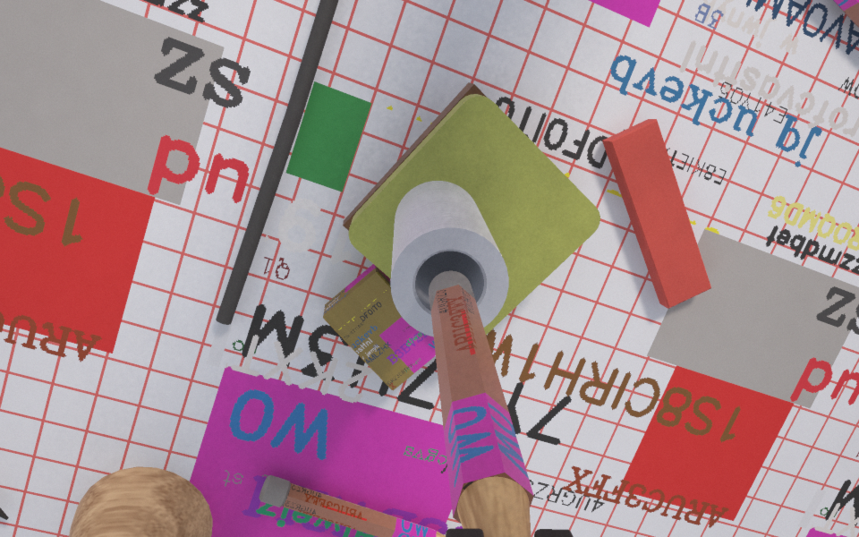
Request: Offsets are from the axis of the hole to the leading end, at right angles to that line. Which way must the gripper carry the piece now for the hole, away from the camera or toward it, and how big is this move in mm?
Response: Toward the camera, 0.8 mm.

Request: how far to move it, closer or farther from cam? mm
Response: closer, 0.8 mm
